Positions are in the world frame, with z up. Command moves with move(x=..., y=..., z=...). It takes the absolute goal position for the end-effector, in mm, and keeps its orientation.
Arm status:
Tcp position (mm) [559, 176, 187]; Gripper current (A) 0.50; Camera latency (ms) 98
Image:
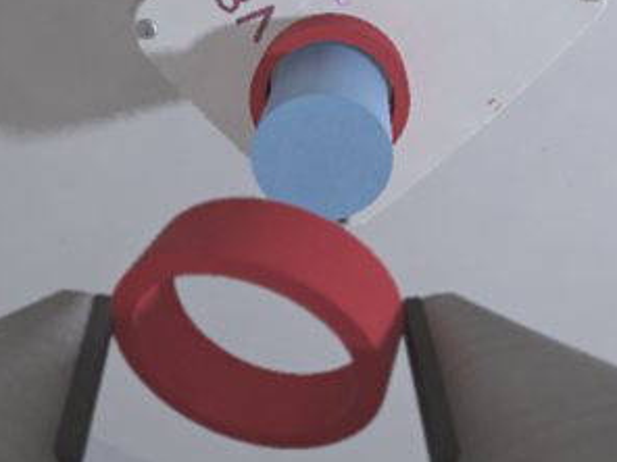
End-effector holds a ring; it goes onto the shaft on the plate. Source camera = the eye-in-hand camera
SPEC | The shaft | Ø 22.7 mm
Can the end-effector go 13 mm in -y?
move(x=559, y=163, z=187)
